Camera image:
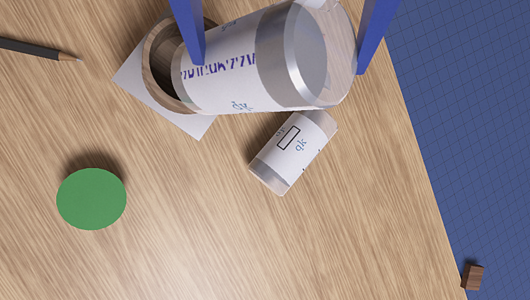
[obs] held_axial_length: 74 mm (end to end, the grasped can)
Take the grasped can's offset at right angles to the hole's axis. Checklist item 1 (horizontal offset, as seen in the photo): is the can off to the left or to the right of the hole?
Right

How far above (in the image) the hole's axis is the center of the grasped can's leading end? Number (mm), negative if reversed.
-8.8

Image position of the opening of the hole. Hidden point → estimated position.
(192, 62)

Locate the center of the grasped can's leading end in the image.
(204, 76)

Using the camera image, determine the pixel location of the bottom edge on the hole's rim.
(192, 103)

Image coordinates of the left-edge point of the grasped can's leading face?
(172, 72)

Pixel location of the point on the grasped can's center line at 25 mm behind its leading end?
(235, 69)

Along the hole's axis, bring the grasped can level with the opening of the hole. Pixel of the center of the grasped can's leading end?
(201, 79)

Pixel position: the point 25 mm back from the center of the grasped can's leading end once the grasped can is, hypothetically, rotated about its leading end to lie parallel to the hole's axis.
(212, 68)
